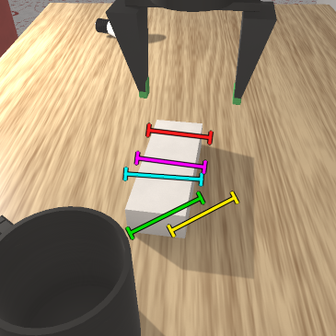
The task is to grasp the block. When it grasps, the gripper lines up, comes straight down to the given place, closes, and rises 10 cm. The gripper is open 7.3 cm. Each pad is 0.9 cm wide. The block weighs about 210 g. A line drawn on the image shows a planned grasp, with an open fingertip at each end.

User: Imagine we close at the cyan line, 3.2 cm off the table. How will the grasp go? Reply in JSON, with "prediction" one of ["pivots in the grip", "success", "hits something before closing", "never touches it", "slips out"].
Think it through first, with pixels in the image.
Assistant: Open fingertips: [125, 173] and [201, 179]
Way in: clear.
Between the pads: nothing. They close 0.2 cm short of it.
Answer: {"prediction": "never touches it"}
